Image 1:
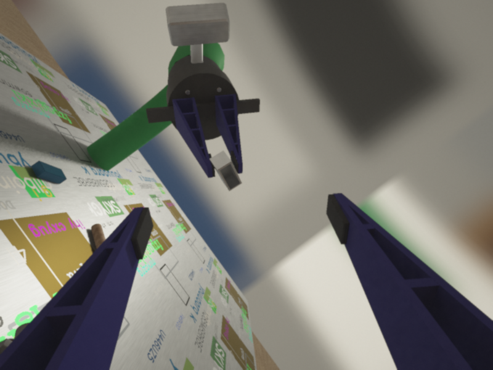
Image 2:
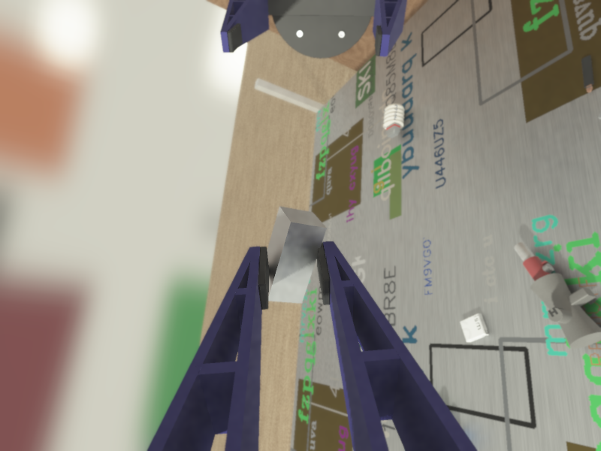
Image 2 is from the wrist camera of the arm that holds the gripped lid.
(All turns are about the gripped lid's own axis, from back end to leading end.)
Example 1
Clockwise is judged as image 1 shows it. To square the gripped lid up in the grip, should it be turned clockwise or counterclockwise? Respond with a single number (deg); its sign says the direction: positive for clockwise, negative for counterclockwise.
20.0
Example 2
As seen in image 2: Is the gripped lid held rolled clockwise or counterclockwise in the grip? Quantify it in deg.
clockwise, 20.0°
